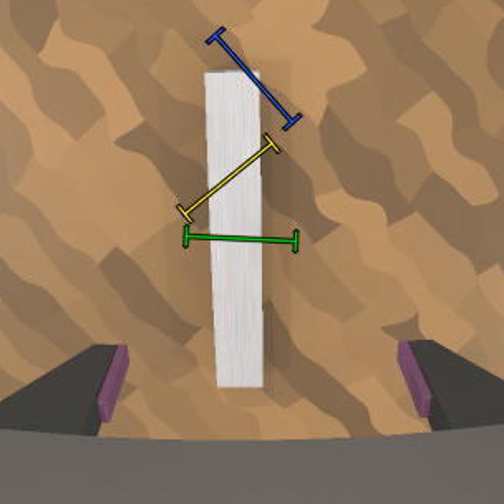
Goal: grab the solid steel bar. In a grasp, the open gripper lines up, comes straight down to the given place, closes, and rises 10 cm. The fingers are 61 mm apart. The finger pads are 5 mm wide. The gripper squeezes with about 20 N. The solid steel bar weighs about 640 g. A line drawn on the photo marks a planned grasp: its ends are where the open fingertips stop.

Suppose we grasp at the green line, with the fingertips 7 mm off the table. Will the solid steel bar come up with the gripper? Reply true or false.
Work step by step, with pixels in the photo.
Open fingertips: (186, 236) and (295, 241)
Way in: clear.
The fingers overlap it by 9 mm from their tips.
Width at the pads: 27 mm
Once gripped, the pads press on it head-on.
Weight: about 640 g
Center of mass: (236, 239), 1 mm horizontally from the middle of where it's gripped
The pads can hold that.
Answer: true
